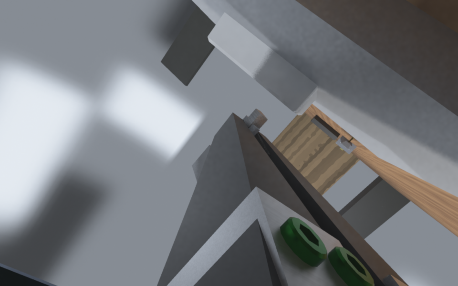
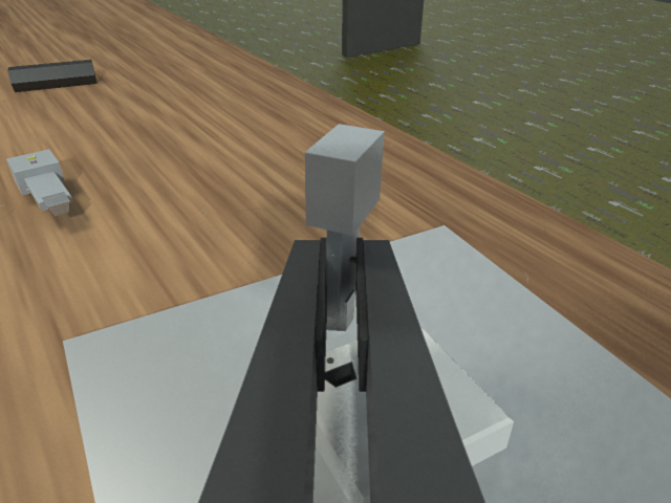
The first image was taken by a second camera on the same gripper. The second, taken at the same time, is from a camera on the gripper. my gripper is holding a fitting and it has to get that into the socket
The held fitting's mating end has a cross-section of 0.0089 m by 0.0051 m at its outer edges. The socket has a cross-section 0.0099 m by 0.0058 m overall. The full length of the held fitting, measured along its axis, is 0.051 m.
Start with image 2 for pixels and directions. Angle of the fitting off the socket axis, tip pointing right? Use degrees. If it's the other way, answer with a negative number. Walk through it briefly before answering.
Tip at (341, 323)
50 mm back along its center line: (346, 145)
If it were straight, that would be at (343, 147)
The difference has a component of 3.0 px right
At about 4.63 px/mm, that's 3.0 / 4.63 = 0.6 mm
Its back end leans asin(0.6 / 50) = 1° that way, so its tip points left
So: -1
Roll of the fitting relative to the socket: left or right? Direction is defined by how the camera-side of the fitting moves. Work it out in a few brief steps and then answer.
Across its tip, its midline runs from (332, 320) to (349, 325)
Matched to the socket, that would run from (336, 317) to (345, 328)
So it's rolled about 39° right
So: right
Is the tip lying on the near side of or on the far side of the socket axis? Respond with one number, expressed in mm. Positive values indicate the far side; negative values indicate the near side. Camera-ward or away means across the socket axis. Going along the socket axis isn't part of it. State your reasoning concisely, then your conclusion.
Image 2: tip at (341, 323), socket at (340, 375)
Image 1: tip at (261, 113), socket at (279, 99)
Let g be the gap along the axis, d the offset away from image 2's camera, and s the offset to the right in image 2
s ≈ -0.1 mm
In image 2 it looks 13.6 mm out along the axis: 0.68 g + 0.73 d = 13.6
In image 1 it looks 11.1 mm out along the axis: 1.0 g - 0.01 d = 11.1
Solving: g = 11.2 mm, d = 8.2 mm
So: 8.2
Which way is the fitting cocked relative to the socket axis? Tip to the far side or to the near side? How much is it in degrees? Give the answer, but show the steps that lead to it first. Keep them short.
If it were straight, the fitting would be seen about 48° from end-on
It's seen about 50° from end-on
Its back end leans 50 - 48 = 2° to the far side, so its tip points to the near side
So: 2° to the near side
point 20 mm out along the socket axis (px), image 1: (252, 131)
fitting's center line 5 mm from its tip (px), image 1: (254, 120)
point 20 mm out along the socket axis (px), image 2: (341, 318)
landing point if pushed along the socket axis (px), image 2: (340, 353)
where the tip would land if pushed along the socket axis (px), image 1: (275, 96)
